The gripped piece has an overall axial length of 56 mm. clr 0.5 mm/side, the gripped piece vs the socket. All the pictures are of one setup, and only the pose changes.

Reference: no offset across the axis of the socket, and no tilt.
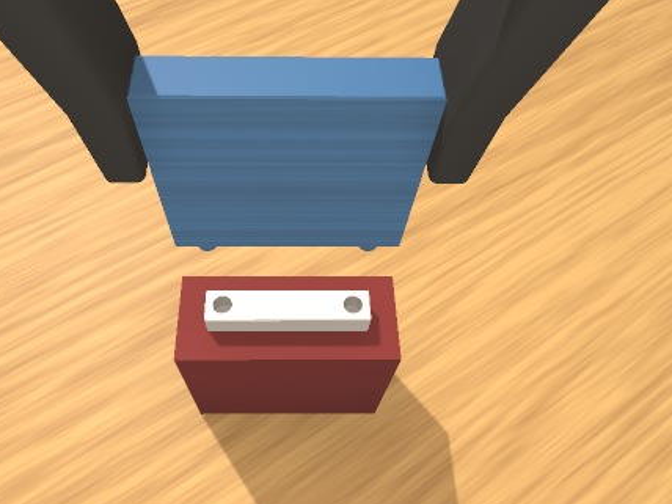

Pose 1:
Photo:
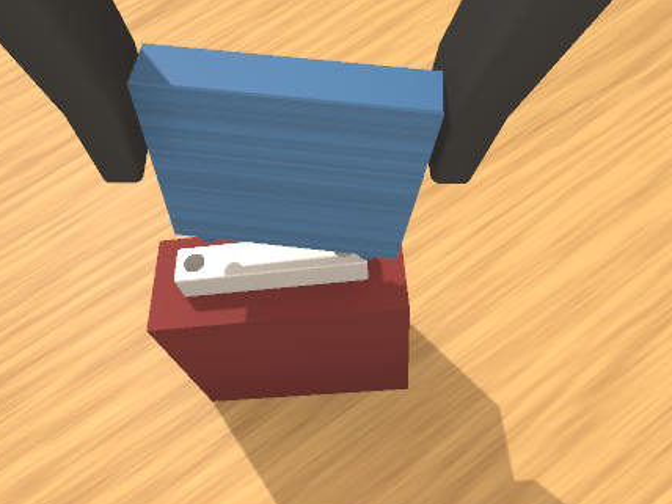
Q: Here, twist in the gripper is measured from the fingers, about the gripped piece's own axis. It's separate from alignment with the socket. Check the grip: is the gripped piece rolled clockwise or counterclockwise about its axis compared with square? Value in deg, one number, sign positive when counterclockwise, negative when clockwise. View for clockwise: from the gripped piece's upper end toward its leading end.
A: -7
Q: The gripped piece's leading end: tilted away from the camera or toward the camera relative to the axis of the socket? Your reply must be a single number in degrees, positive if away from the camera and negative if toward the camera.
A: 5
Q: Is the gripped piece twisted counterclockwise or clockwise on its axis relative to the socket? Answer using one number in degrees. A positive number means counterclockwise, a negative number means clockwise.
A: -7
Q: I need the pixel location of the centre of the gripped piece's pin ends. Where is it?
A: (287, 244)
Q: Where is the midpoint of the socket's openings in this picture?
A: (267, 255)
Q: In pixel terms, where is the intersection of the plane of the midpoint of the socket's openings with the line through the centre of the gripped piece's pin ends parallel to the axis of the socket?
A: (290, 253)
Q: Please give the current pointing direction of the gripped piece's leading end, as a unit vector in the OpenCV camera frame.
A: [-0.01, 0.46, 0.89]
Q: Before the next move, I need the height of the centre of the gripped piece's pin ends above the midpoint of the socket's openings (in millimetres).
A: 5

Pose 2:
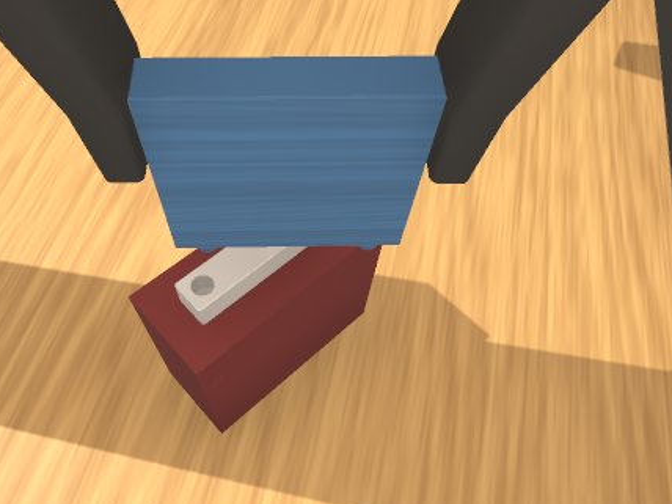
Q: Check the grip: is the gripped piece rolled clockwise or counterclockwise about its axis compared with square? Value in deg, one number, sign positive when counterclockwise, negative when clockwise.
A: 1
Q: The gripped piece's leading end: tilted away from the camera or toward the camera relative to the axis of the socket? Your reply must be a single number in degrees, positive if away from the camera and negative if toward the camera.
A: 0
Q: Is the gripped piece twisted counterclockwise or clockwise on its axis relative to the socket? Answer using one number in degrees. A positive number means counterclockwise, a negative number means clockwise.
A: -41
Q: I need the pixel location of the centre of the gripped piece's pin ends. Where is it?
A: (287, 244)
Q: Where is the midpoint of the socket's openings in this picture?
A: (262, 241)
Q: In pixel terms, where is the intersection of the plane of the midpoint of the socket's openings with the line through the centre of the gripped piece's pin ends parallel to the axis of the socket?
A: (287, 256)
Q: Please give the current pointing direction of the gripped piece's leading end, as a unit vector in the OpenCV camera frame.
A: [-0.01, 0.46, 0.89]
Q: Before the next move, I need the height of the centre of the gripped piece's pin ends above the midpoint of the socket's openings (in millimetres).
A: 6

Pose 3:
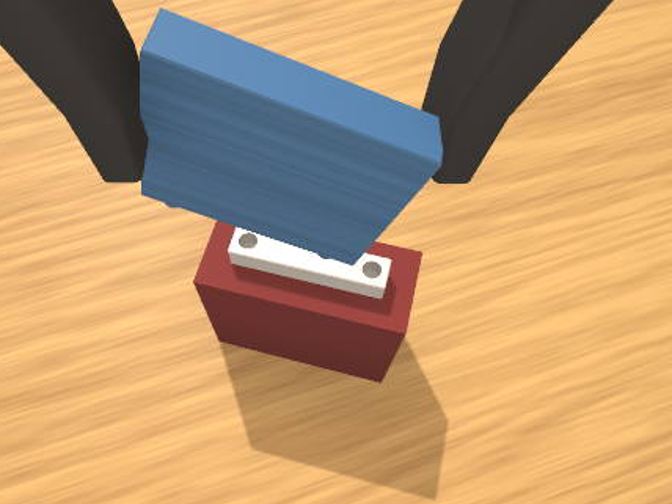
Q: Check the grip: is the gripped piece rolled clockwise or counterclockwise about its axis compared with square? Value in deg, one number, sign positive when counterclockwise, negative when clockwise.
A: -14
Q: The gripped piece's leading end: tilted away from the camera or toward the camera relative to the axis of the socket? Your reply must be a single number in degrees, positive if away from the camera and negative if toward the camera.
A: 4
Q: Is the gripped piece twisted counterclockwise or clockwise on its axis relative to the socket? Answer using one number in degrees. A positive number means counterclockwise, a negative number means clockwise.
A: 2
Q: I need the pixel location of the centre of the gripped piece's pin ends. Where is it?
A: (250, 226)
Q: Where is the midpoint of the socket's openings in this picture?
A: (309, 255)
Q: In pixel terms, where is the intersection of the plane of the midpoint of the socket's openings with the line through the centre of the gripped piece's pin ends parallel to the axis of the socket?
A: (260, 280)
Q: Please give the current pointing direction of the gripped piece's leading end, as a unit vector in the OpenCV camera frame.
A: [-0.26, 0.33, 0.91]
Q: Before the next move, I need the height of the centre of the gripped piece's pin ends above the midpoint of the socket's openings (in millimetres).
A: 35

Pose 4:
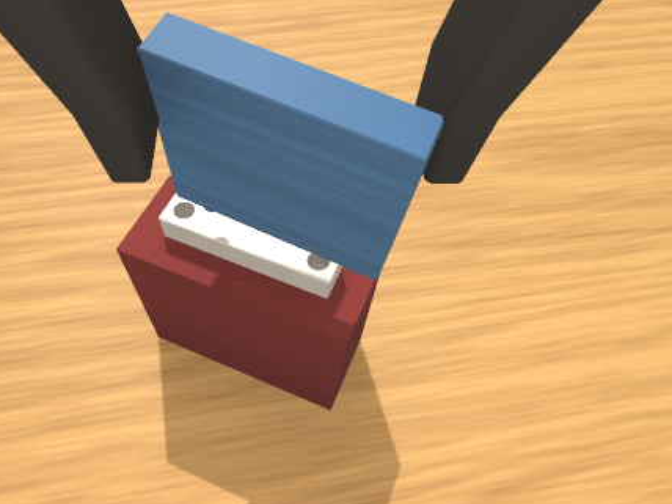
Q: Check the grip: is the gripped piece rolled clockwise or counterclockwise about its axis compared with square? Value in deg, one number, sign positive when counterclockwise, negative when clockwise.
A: -25
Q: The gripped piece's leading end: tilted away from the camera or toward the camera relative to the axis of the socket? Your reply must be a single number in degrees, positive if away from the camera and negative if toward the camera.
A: 6
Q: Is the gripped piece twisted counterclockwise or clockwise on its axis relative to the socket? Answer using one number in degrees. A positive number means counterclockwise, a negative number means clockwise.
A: -1
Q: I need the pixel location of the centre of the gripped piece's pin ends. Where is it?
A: (282, 234)
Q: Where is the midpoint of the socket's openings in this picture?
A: (249, 234)
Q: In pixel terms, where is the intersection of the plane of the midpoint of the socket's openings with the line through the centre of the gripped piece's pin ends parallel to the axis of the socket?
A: (282, 248)
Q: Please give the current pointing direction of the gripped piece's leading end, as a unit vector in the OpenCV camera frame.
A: [-0.04, 0.39, 0.92]
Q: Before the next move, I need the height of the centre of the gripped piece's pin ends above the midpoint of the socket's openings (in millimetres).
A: 7

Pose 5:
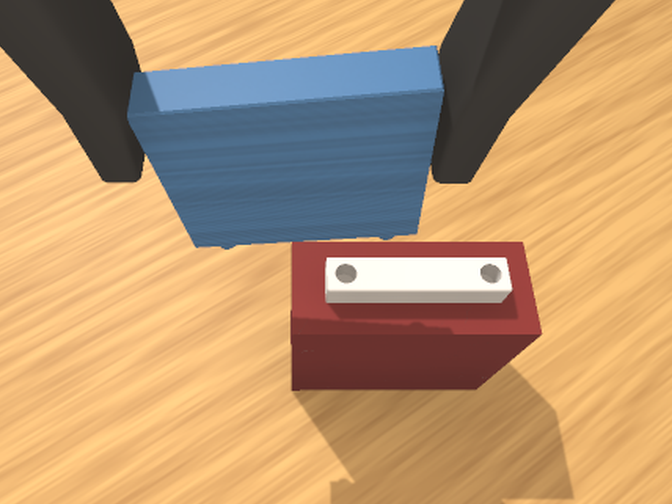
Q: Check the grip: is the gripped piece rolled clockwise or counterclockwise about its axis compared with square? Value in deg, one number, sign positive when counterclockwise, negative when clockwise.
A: 0
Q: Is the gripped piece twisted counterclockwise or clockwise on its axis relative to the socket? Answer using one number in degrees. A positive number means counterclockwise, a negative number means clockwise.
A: 0
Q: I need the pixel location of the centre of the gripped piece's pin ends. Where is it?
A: (306, 237)
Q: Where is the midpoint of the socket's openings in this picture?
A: (418, 273)
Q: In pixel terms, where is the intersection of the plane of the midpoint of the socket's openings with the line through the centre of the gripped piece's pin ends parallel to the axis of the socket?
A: (304, 263)
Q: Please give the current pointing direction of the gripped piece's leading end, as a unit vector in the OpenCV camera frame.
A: [0.10, 0.41, 0.91]
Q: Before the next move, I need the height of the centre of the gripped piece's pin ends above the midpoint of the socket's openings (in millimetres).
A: 15

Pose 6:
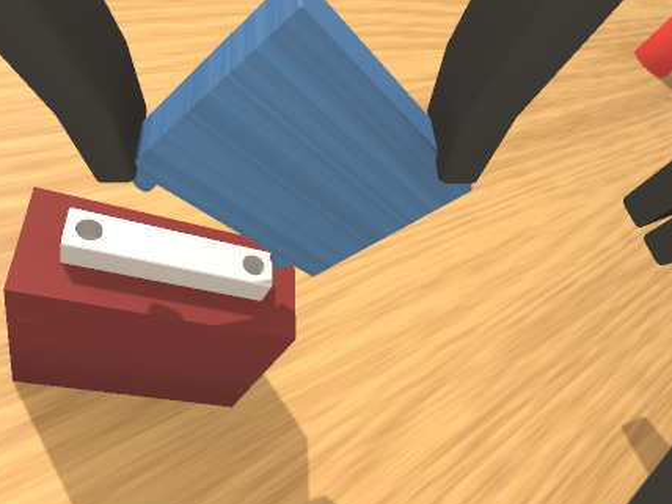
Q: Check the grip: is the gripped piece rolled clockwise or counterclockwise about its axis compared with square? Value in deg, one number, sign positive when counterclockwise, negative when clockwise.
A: 3
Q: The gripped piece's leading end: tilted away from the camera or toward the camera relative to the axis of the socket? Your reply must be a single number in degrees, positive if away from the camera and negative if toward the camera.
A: -9
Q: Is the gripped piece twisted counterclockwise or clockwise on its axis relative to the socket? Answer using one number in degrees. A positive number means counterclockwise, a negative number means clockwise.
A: 1
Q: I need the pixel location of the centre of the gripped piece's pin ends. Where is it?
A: (215, 225)
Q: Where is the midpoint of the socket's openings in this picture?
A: (175, 248)
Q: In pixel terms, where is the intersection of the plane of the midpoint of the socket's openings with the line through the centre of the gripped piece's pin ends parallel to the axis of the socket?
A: (202, 253)
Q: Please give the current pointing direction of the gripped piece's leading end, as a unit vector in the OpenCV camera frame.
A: [-0.74, 0.38, 0.56]
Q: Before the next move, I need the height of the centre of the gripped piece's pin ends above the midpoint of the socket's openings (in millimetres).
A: 13

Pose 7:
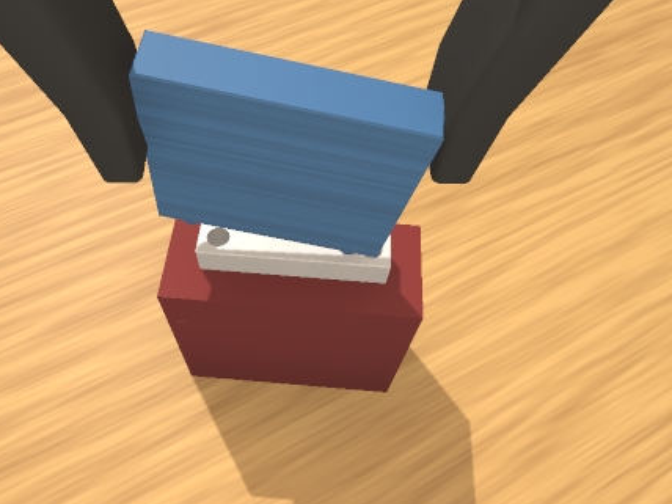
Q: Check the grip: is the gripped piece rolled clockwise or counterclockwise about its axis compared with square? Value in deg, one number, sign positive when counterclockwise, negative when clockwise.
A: -9
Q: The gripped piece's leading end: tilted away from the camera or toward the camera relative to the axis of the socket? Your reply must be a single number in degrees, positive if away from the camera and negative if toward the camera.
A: 6
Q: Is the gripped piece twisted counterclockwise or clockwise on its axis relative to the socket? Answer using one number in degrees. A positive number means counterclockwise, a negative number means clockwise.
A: -3
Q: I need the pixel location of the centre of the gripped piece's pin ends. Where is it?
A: (270, 231)
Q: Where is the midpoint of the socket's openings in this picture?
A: (294, 242)
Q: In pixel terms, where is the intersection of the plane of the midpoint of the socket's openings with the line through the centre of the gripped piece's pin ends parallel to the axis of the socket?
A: (270, 241)
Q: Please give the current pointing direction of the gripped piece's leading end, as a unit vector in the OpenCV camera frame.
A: [-0.12, 0.37, 0.92]
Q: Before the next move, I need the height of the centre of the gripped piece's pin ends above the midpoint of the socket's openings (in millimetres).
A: 5
